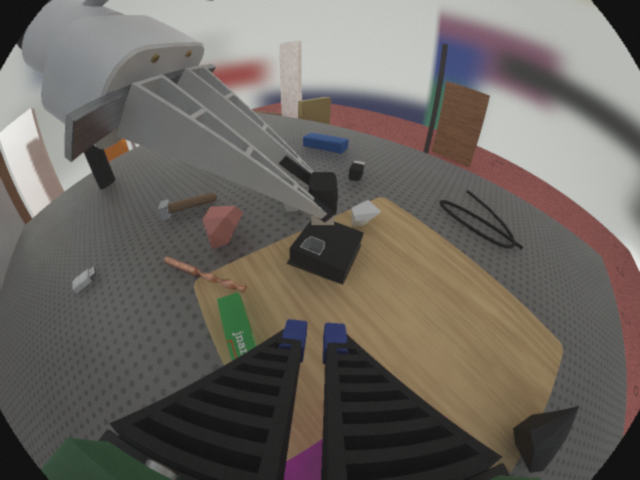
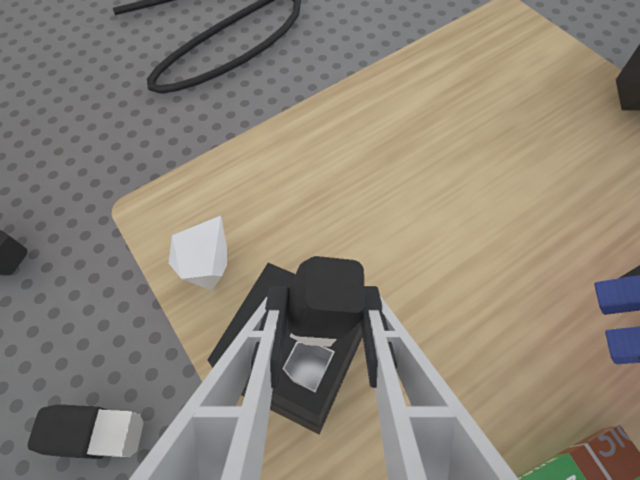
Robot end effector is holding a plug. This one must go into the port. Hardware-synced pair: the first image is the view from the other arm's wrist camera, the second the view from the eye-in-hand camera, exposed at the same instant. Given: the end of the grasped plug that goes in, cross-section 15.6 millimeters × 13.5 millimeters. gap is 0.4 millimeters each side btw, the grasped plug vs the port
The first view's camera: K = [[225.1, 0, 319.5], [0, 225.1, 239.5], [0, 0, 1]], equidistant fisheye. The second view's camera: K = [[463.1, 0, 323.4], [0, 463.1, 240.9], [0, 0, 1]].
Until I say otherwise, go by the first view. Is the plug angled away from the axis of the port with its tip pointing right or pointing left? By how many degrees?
4.4 degrees right
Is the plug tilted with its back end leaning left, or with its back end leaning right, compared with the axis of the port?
Left
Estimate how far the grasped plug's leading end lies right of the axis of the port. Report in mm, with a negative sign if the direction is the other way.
4.0
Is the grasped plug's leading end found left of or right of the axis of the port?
Right
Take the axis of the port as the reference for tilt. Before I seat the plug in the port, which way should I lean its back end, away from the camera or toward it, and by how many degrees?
Away from the camera, by 12.8 degrees.
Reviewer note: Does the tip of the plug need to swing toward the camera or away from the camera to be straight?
The tip needs to swing 12.8° toward the camera.
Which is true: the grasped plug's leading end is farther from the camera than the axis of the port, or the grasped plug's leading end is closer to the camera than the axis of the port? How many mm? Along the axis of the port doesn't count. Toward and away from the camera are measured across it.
1.6 mm closer
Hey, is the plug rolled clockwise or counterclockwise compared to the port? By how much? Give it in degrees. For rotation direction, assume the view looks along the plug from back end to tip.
25.4 degrees counterclockwise
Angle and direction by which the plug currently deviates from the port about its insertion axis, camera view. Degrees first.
25.4° counterclockwise
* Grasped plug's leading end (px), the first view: [322, 217]
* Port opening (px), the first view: [313, 244]
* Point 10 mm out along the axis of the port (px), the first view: [314, 236]
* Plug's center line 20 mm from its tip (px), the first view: [322, 198]
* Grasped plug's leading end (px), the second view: [310, 322]
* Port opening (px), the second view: [307, 363]
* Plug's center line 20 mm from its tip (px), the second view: [323, 303]
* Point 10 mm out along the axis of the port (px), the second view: [306, 354]
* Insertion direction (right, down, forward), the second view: [0.00, 0.54, 0.84]
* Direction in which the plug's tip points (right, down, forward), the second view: [-0.21, 0.44, 0.87]
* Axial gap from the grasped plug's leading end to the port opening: 31.3 mm
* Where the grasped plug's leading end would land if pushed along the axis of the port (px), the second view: [312, 353]
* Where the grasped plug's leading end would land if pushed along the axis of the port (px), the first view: [318, 246]
